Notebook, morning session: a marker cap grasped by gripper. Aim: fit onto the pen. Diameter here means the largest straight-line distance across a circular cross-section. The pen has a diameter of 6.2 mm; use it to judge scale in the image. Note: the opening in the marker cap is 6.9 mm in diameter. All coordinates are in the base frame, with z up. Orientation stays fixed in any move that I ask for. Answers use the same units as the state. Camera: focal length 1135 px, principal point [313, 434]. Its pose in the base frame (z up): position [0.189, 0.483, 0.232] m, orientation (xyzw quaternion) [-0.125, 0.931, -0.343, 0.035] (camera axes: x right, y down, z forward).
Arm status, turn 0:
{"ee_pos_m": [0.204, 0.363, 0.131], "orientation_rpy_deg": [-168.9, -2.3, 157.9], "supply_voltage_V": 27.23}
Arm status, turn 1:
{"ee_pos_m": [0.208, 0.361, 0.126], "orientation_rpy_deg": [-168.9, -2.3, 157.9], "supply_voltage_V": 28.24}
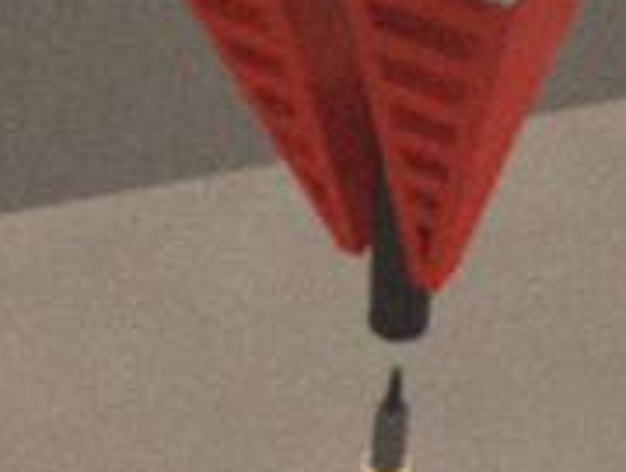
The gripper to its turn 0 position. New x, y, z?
[0.204, 0.363, 0.131]

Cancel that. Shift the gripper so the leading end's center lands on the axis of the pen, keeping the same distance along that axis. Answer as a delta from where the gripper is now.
[0.000, -0.002, 0.000]
